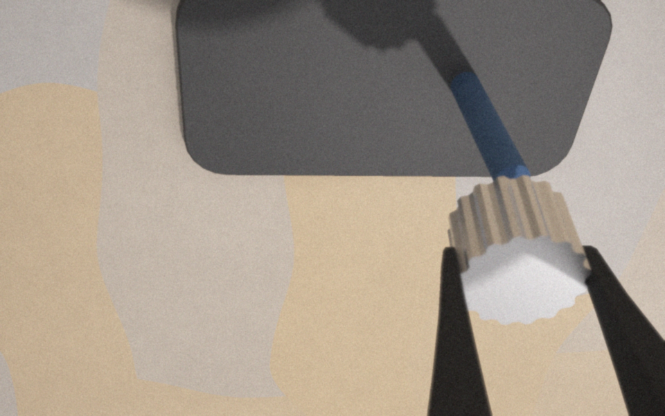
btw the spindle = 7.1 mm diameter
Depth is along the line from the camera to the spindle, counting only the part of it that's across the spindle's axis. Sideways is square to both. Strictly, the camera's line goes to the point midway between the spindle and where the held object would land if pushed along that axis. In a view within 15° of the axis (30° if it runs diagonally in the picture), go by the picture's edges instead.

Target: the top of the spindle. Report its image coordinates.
[512, 179]
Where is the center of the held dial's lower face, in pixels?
[506, 221]
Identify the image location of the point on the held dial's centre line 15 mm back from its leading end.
[522, 282]
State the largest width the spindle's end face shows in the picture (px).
37 px
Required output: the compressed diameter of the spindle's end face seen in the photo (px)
27 px
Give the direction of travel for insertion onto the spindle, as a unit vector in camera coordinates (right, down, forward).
[-0.09, -0.63, 0.77]
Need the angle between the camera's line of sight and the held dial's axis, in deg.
44 deg
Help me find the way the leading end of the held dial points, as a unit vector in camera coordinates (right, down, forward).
[0.02, -0.65, 0.76]
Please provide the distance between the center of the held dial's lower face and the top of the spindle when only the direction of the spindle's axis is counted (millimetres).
13.2 mm
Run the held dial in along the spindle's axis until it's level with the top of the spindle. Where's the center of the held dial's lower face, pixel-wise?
[487, 179]
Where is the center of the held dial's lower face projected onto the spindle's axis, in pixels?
[534, 221]
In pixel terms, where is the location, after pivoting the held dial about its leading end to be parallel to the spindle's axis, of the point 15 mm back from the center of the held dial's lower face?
[533, 279]
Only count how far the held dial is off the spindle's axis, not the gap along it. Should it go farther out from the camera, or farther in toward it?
Farther out from the camera, 2.9 mm.
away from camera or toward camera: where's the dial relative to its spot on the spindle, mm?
toward camera, 2.9 mm
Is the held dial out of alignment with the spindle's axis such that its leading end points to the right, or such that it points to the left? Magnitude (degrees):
right, 7 deg
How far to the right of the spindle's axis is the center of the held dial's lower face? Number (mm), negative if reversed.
-4.4
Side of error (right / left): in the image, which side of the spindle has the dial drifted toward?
Left
